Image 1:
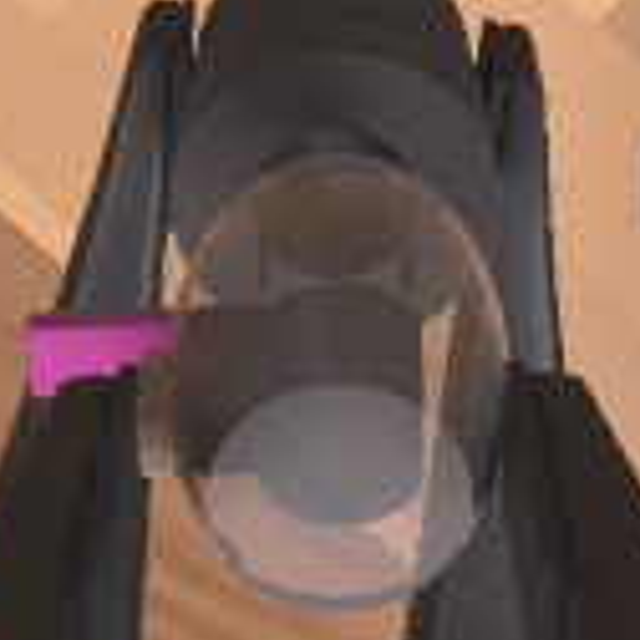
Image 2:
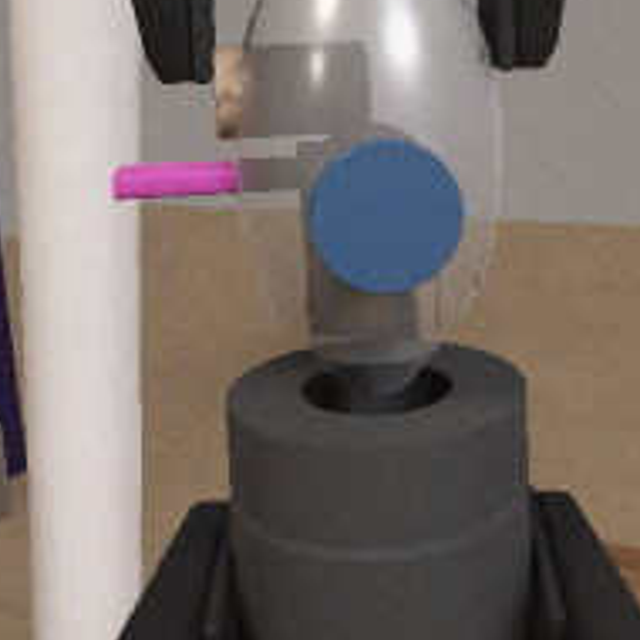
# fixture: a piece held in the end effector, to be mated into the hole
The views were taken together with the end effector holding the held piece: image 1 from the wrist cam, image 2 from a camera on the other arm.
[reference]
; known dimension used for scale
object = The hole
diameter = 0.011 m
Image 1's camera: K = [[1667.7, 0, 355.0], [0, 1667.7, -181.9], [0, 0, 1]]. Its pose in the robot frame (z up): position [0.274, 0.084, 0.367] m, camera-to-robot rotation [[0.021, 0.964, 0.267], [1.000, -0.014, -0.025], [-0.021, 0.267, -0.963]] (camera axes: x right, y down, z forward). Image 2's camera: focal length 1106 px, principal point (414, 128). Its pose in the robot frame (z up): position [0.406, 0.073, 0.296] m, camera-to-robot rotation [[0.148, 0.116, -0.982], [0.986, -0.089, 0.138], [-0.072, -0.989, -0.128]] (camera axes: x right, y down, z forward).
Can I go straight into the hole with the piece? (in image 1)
Yes. It's lined up and straight, so slide it straight in.
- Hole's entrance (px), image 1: (335, 204)
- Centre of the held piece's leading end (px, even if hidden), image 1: (335, 205)
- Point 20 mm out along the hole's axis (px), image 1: (337, 382)
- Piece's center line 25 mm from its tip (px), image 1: (338, 441)
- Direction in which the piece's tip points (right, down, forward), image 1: [-0.02, -0.27, 0.96]
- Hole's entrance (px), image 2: (376, 386)
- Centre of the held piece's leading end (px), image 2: (376, 384)
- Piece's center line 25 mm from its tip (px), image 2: (363, 43)
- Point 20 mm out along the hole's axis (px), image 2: (366, 115)
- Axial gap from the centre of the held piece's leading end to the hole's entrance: 0 mm
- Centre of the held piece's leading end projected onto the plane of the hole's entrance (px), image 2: (376, 386)
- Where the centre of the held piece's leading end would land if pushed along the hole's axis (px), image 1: (335, 204)
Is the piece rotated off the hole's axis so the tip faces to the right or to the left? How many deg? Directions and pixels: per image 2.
0°
